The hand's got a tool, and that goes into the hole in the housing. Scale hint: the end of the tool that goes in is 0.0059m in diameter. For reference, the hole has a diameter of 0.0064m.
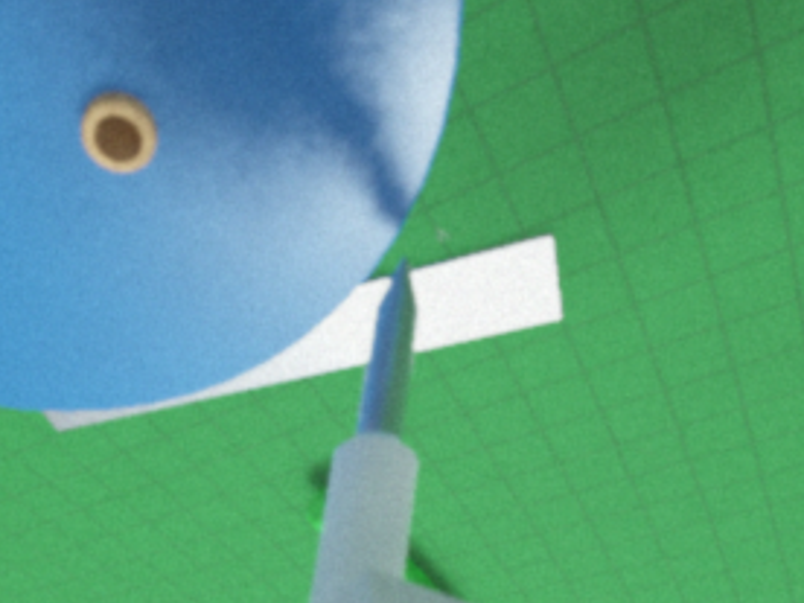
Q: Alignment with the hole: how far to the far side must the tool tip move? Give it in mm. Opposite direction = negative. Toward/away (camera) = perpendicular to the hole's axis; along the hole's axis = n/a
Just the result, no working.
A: -12.0
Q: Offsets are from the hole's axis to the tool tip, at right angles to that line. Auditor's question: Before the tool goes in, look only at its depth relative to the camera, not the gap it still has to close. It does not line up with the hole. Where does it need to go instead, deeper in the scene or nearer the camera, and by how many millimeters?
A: Nearer the camera, 12.0 mm
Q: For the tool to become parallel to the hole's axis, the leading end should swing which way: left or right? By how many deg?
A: 5° left
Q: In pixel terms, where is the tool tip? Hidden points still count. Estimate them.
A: (405, 259)
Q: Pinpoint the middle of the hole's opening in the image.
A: (117, 139)
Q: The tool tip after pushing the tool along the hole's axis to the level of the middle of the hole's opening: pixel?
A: (405, 252)
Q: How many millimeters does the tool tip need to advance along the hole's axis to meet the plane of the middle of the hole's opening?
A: 1.4 mm
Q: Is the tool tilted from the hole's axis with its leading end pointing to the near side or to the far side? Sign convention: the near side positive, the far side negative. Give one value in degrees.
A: 8
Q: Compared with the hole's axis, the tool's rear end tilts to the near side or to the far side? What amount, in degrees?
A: 8° to the far side
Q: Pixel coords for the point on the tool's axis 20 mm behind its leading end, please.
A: (387, 379)
